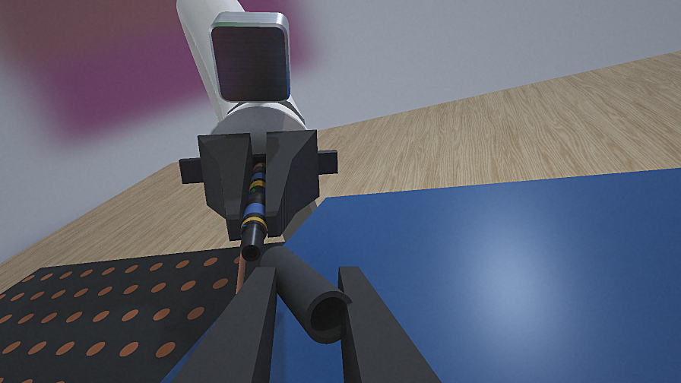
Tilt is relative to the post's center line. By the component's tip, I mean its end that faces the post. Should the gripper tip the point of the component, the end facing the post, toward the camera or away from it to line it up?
Toward the camera
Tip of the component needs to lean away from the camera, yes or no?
No
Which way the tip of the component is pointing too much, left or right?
It points too much to the left.
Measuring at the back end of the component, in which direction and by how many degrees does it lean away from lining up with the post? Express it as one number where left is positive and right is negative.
-12°
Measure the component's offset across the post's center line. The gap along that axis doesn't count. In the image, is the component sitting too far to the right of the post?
Yes
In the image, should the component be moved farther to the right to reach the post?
No
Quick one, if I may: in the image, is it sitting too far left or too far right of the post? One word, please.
right
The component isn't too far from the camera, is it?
No, it isn't.
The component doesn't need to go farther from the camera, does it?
Yes, it does.
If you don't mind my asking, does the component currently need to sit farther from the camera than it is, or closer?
farther
